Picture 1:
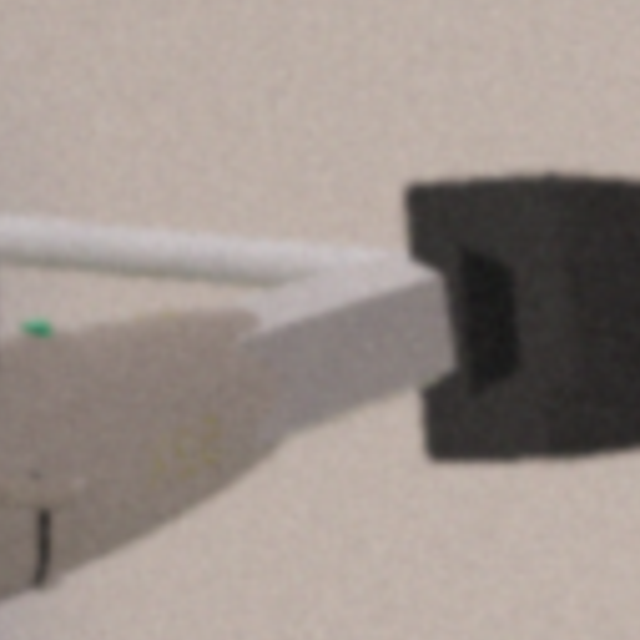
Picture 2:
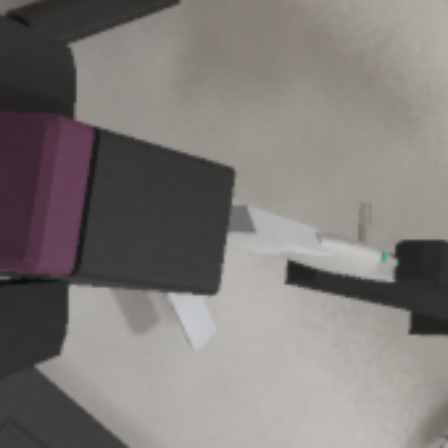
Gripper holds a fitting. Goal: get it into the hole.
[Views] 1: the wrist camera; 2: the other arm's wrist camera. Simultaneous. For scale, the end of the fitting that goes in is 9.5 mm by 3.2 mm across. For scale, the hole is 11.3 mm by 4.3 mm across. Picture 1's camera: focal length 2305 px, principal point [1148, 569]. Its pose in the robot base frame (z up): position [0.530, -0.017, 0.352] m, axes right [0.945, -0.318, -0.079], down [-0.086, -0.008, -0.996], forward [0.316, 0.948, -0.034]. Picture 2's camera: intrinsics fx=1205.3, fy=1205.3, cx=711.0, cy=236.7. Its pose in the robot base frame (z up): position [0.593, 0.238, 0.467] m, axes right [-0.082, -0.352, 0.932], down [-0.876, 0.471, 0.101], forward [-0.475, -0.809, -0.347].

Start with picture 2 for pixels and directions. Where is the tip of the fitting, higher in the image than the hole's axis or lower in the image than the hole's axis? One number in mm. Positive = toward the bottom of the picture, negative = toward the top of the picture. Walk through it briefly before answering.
Tip at [219, 218], hole at [147, 226]
Gap along the axis ≈ 10.9 mm
Pushed straight in, it lands at [151, 202]
Its miss has a component of 24.2 px toward the top of the picture
Scale that way ≈ 9.57 px/mm
Offset = 24.2 / 9.57 = 2.5 mm
Answer: -2.5
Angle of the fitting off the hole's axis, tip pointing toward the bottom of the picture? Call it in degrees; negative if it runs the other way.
-2
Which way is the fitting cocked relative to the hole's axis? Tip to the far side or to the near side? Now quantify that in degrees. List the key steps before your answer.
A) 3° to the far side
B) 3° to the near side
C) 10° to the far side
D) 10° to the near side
Tip at [219, 218]
50 mm back along its center line: [379, 267]
If it were straight, that would be at [434, 268]
The difference has a component of 51.2 px to the far side
At about 5.76 px/mm, that's 51.2 / 5.76 = 8.9 mm
Its tail end leans asin(8.9 / 50) = 10° that way, so its tip points to the near side
Answer: D
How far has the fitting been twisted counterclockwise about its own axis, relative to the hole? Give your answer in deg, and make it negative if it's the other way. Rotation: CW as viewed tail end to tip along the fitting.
-3
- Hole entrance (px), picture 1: [489, 320]
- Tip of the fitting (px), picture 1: [429, 321]
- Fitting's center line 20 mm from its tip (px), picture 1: [234, 389]
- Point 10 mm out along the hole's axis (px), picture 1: [405, 323]
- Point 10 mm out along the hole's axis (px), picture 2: [210, 239]
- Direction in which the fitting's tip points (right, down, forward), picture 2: [-0.09, -0.14, -0.99]
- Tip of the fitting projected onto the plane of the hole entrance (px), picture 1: [520, 318]
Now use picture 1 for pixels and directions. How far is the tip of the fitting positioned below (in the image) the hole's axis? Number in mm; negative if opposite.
-0.1
